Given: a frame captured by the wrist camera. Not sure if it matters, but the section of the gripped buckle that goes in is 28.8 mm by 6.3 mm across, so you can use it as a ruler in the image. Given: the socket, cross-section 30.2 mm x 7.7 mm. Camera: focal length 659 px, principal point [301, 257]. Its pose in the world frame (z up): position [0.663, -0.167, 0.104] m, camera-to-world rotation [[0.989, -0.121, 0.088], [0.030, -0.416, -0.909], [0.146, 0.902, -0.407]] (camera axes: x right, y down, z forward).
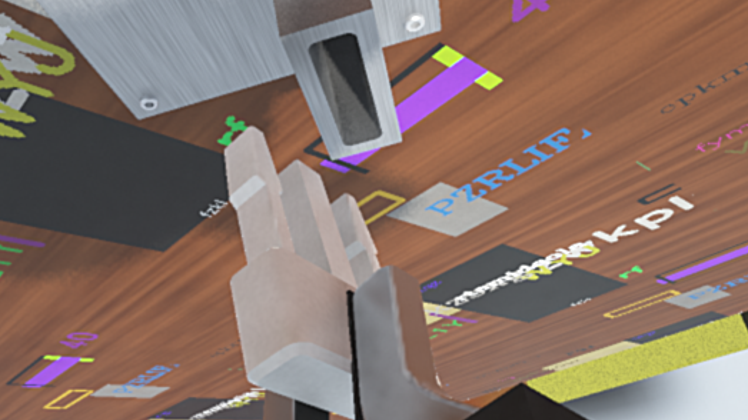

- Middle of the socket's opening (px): [349, 96]
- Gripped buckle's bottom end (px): [293, 176]
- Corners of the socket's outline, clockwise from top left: [305, 45], [355, 30], [383, 137], [344, 147]
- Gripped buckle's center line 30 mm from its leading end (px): [337, 325]
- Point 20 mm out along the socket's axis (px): [371, 197]
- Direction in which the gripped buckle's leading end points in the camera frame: [-0.21, -0.75, 0.63]
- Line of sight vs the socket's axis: 53°
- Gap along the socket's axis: 13.3 mm
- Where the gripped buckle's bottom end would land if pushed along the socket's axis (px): [282, 111]
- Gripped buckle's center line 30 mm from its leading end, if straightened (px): [323, 352]
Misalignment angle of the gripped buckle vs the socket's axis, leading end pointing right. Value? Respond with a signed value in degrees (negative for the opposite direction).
-6
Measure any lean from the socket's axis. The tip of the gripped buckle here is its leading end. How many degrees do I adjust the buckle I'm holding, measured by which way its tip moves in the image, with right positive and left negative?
6°
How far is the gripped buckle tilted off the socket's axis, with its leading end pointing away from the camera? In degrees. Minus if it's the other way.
15
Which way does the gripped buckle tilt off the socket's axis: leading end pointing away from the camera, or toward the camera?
Away
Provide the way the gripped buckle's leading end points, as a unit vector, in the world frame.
[-0.06, -0.27, -0.96]
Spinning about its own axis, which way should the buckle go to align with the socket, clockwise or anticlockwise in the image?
It should go clockwise.
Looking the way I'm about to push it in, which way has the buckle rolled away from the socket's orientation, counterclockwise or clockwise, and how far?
Counterclockwise, 25°.
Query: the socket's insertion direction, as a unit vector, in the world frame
[0.00, 0.00, -1.00]
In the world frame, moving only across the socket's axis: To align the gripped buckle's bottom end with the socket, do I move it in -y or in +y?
+y
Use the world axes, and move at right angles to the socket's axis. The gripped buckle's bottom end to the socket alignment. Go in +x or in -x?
+x
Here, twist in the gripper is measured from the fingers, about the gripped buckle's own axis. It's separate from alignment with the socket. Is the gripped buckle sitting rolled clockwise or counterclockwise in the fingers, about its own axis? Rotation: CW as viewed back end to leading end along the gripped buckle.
Clockwise
